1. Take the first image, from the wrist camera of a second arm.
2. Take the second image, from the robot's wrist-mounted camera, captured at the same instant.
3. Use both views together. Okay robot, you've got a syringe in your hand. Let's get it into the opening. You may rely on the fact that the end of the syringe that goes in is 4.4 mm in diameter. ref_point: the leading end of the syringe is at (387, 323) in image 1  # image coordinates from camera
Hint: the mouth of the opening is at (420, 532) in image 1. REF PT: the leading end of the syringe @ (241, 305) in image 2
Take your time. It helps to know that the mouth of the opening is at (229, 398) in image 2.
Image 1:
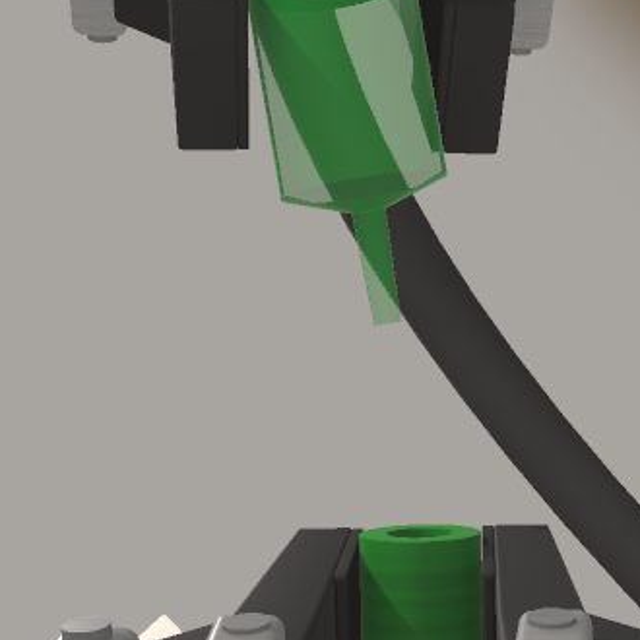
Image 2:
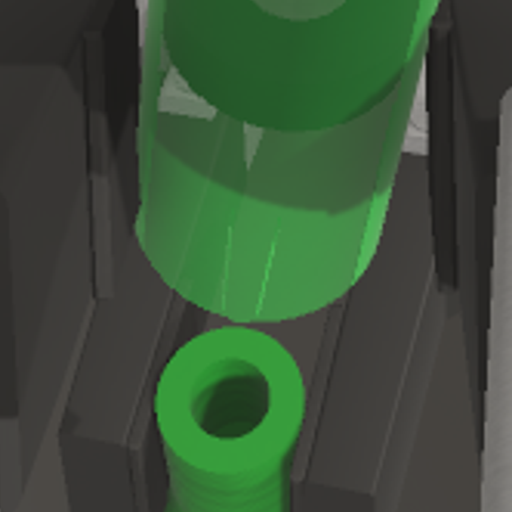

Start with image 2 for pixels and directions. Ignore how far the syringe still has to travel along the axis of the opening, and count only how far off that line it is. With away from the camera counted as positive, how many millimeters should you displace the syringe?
4.2 mm
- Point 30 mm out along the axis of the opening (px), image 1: (415, 293)
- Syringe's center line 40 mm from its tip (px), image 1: (335, 15)
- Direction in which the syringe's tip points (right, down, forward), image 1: [0.17, 0.99, 0.02]
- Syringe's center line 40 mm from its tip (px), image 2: (283, 47)
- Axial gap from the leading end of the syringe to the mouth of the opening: 26.5 mm
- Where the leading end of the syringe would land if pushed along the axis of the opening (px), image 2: (258, 434)
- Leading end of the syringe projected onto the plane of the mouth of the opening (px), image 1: (391, 529)
